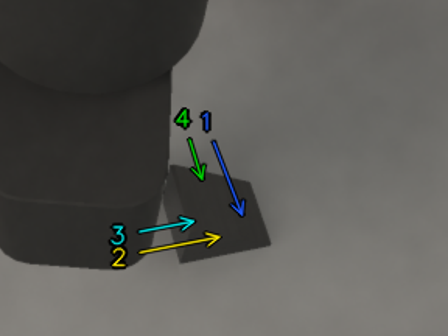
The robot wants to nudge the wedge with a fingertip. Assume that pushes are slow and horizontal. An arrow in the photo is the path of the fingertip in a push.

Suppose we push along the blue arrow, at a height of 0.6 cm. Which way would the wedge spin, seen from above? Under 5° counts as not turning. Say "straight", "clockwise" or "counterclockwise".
clockwise
